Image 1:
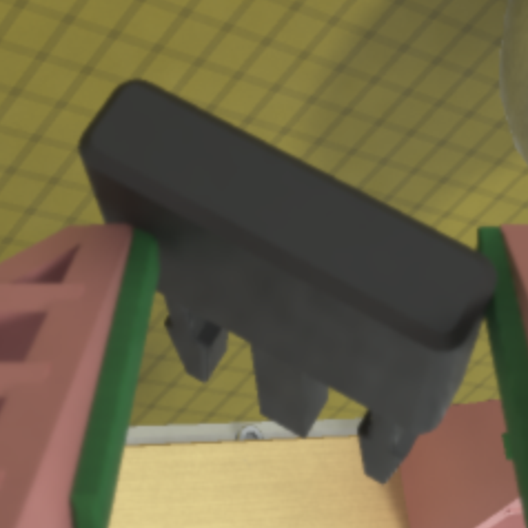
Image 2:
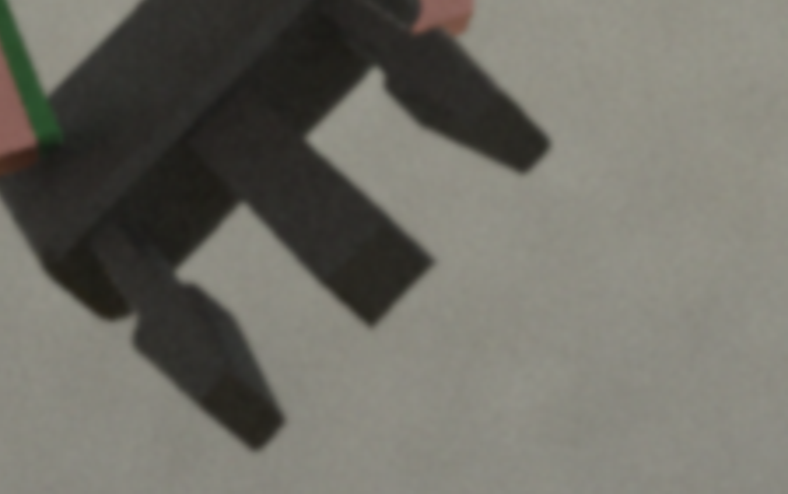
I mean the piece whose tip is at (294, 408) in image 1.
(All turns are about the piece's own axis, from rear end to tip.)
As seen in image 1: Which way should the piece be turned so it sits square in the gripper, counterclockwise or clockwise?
Counterclockwise
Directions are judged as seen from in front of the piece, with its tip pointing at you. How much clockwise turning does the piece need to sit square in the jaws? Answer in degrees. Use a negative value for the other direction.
30
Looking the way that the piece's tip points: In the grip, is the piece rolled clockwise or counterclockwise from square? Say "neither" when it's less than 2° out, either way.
Clockwise
